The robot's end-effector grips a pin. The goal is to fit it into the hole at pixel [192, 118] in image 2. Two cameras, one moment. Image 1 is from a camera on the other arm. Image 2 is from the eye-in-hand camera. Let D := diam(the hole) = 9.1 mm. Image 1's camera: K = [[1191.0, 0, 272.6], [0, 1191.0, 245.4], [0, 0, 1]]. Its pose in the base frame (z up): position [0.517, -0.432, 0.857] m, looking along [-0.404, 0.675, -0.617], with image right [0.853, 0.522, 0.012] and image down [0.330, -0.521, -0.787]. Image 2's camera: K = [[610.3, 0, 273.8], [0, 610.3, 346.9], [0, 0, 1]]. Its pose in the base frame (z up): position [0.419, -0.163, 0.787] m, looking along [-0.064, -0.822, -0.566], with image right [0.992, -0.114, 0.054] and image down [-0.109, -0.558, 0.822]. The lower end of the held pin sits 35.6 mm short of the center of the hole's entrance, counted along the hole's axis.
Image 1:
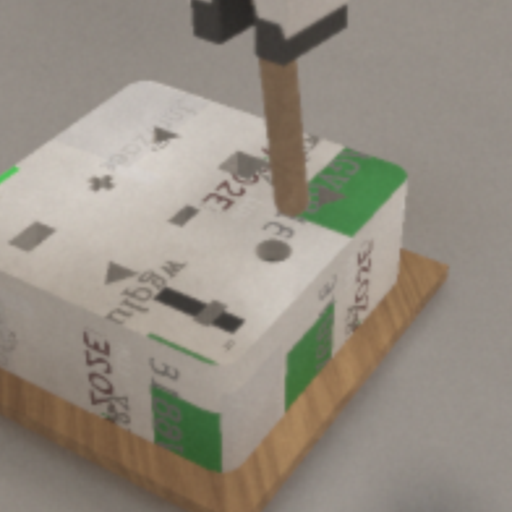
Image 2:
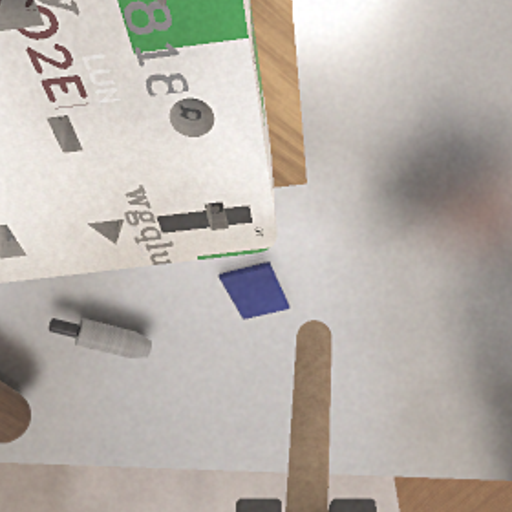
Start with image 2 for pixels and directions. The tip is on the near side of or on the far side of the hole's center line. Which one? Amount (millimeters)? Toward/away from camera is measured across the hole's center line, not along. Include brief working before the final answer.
Image 2: tip at [314, 323], hole at [192, 118]
Image 1: tip at [292, 213], hole at [273, 250]
Let g be the gap along the axis, d the offset away from image 2's camera, and s the offset to the right in image 2
s ≈ 22.8 mm
In image 2 it looks 37.0 mm out along the axis: 0.57 g + 0.81 d - 0.12 s = 37.0
In image 1 it looks 7.6 mm out along the axis: 0.78 g - 0.5 d - 0.37 s = 7.6
Solving: g = 35.8 mm, d = 23.8 mm
Answer: Far side, 23.8 mm
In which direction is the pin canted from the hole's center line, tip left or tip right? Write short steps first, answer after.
Tip at [314, 323]
30 mm back along its center line: [308, 461]
If it were straight, that would be at [330, 460]
The difference has a component of 21.4 px left
At about 5.69 px/mm, that's 21.4 / 5.69 = 3.8 mm
Its back end leans asin(3.8 / 30) = 7° that way, so its tip points right
Answer: Right
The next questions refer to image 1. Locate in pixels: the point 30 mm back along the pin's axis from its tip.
[279, 80]
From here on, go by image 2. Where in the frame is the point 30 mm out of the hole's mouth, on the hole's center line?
[188, 222]
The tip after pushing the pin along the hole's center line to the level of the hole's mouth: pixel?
[300, 203]
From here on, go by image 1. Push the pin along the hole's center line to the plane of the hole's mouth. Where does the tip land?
[289, 343]
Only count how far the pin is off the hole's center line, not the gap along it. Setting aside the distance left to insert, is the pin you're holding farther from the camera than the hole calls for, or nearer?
Nearer
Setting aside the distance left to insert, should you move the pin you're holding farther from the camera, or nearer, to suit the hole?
Farther
